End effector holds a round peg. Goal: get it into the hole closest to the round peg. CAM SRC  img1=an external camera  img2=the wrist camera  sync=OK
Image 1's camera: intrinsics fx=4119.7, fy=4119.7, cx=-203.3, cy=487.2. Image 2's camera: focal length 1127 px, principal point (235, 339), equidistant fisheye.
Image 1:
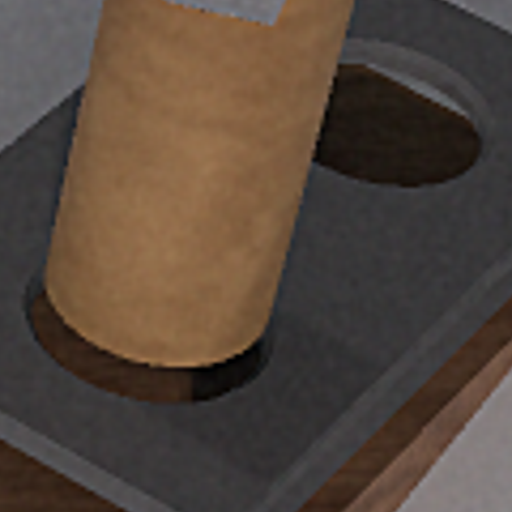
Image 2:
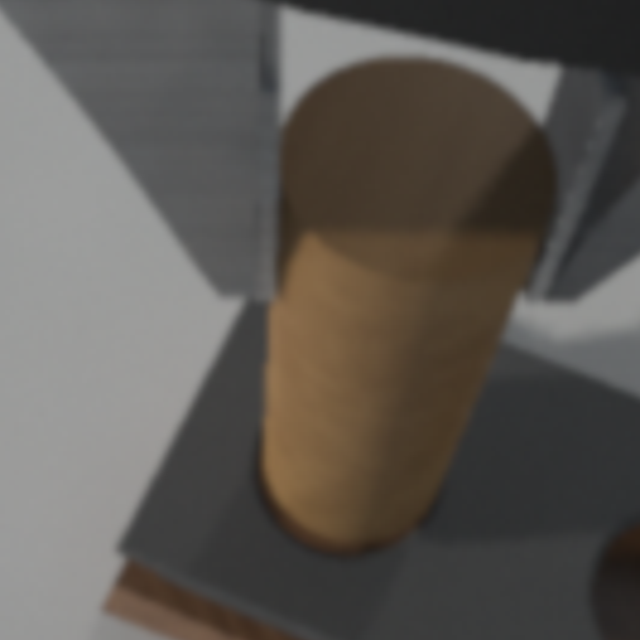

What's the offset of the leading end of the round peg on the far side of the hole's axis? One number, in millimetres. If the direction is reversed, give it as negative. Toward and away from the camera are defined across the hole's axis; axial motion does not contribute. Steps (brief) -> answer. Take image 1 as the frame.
Image 1: leading end at (157, 289), hole at (149, 318)
Image 2: leading end at (354, 455), hole at (350, 465)
Let g be the gap along the axis, d the offset away from image 1's camera, and s the offset to the right in image 1
s ≈ 0.1 mm
In image 1 it looks 2.5 mm out along the axis: 0.77 g + 0.64 d = 2.5
In image 2 it looks 0.2 mm across the axis (right is positive): 0.97 d + 0.24 s = 0.2
Solving: g = 3.1 mm, d = 0.2 mm
So: 0.2
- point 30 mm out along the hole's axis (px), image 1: (217, 37)
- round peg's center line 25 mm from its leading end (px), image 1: (214, 56)
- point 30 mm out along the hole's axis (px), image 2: (381, 333)
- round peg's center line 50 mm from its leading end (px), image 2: (416, 172)
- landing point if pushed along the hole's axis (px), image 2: (351, 466)
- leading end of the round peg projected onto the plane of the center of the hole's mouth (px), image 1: (150, 317)
